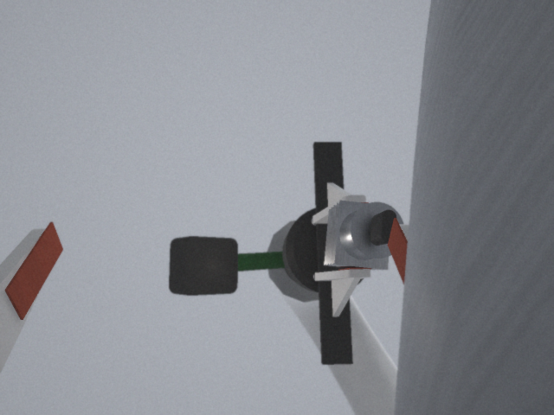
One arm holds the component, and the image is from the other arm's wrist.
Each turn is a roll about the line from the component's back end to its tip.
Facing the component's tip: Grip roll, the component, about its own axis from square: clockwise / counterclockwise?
clockwise
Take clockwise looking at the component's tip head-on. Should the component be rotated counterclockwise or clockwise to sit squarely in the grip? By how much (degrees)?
counterclockwise, 7.1 degrees
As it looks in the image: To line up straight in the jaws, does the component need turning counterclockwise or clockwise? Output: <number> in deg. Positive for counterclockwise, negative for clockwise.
7.1
